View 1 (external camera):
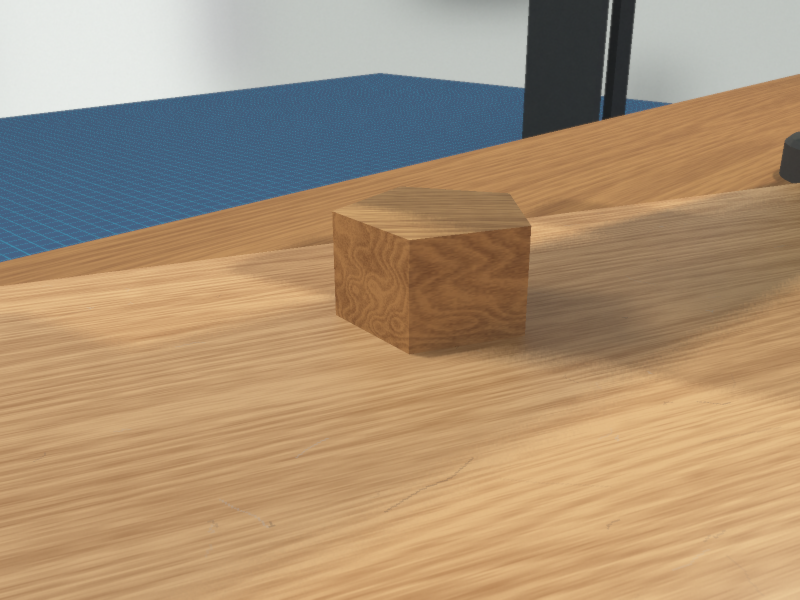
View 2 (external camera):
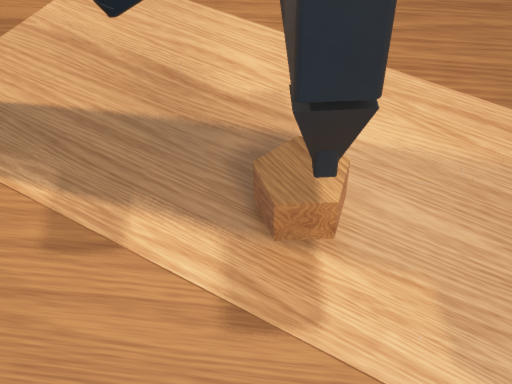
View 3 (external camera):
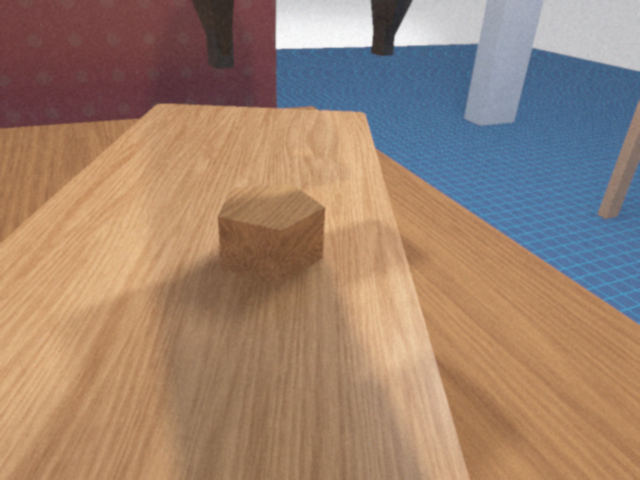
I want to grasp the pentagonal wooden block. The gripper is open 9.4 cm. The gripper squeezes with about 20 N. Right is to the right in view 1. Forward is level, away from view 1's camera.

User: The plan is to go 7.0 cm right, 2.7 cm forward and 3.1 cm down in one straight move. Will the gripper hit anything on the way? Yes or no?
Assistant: No
